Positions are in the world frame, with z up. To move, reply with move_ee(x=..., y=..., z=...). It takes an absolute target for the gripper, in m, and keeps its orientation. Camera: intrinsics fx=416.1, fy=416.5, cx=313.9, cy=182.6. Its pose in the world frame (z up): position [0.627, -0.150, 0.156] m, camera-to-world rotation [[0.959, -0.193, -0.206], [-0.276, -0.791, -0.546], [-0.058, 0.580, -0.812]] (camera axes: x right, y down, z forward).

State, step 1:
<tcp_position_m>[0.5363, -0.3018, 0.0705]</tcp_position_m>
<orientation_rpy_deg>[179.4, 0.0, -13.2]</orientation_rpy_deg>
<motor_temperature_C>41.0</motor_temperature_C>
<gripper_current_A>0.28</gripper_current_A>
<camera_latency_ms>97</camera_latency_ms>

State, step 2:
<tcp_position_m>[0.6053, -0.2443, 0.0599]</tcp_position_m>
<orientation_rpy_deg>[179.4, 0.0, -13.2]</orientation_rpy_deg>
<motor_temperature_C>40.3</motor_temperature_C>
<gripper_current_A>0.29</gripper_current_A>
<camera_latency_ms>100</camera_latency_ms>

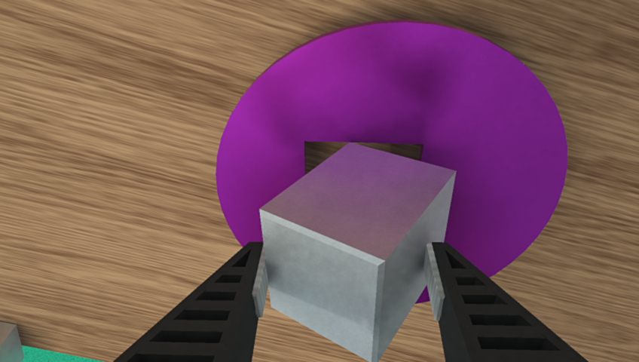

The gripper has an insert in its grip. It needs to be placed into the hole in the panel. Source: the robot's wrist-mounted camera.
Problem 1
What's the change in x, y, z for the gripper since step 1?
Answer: [0.0690, 0.0575, -0.0106]

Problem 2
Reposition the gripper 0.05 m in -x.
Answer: move_ee(x=0.5553, y=-0.2443, z=0.0599)

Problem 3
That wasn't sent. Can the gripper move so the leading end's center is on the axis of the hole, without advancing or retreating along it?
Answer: move_ee(x=0.5917, y=-0.2456, z=0.0599)
